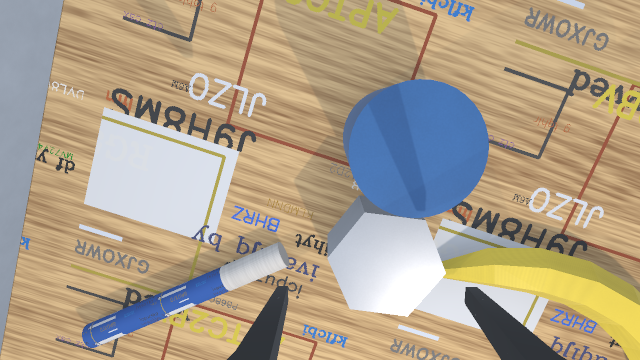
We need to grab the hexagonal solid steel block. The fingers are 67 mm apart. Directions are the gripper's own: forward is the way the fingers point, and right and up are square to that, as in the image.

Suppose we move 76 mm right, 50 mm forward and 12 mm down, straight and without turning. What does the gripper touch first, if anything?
Nothing

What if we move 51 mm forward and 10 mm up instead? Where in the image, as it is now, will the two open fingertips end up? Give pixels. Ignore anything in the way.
[298, 226] and [430, 226]

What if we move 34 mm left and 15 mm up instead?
[198, 257] and [376, 257]

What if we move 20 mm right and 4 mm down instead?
[340, 303] and [517, 304]

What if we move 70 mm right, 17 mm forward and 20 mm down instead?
[455, 317] and [613, 318]

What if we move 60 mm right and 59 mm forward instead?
[412, 239] and [540, 239]
